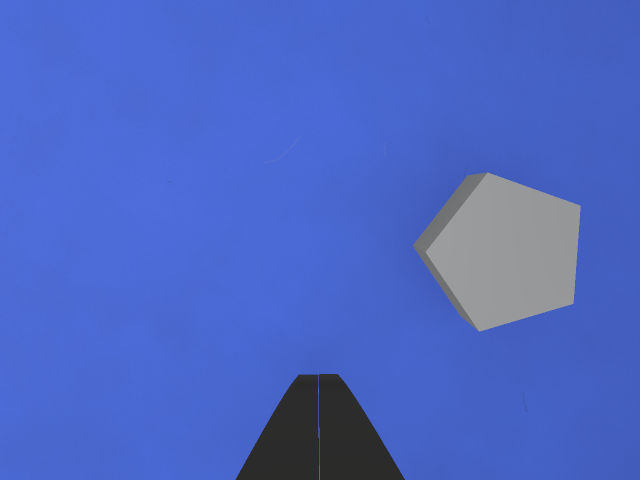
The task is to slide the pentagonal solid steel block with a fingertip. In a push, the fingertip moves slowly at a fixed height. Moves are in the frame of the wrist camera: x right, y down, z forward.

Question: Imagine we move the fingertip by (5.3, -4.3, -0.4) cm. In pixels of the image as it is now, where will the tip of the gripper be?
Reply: (469, 266)

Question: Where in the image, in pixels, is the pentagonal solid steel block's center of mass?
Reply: (497, 250)

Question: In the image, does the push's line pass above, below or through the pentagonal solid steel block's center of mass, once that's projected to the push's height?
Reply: Through it

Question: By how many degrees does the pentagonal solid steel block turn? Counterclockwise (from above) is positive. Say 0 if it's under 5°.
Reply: 0
